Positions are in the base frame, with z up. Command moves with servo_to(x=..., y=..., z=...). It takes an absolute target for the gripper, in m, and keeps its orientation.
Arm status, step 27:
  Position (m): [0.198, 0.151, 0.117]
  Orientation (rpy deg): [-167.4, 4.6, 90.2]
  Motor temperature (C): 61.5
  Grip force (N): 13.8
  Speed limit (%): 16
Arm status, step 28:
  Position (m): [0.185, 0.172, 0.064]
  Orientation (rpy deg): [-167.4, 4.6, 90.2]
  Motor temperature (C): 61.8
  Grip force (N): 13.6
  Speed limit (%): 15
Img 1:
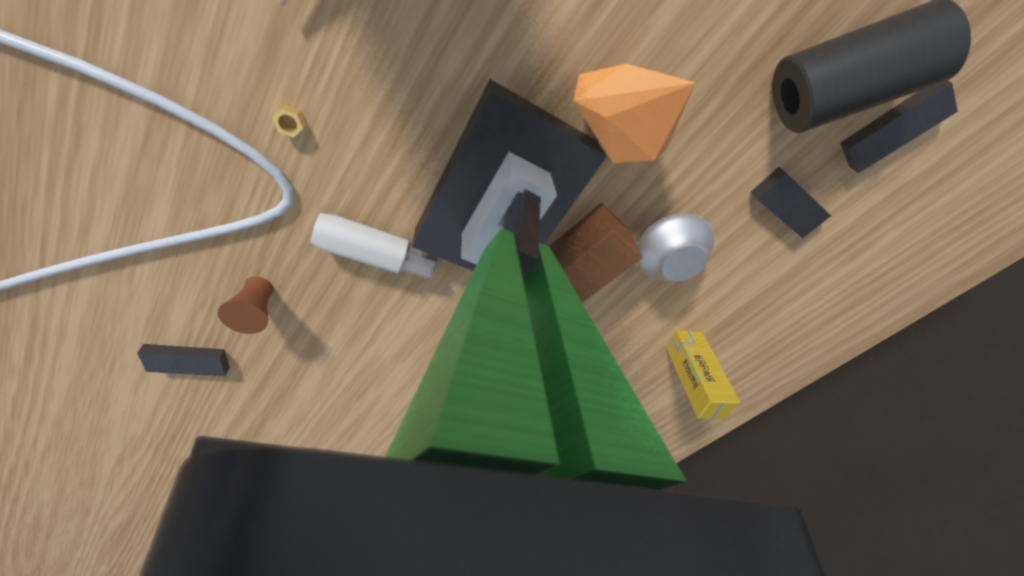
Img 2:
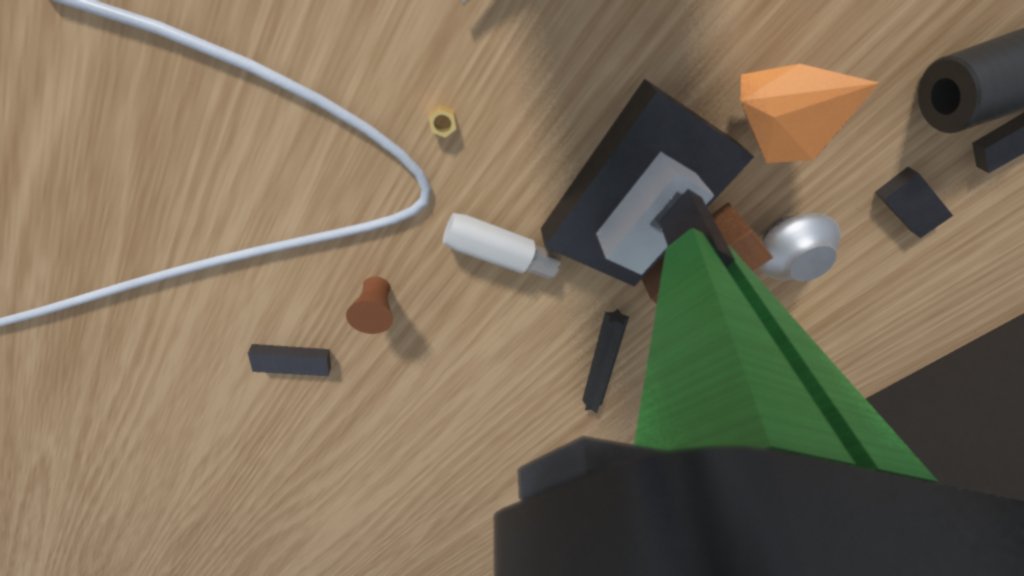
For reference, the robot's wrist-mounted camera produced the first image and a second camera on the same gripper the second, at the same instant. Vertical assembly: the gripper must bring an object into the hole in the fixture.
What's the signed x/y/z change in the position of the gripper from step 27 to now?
[-0.013, 0.021, -0.053]
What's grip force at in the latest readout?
13.6 N
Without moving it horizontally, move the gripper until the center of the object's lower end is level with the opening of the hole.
servo_to(x=0.185, y=0.172, z=0.062)
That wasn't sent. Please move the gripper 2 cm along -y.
servo_to(x=0.185, y=0.152, z=0.064)
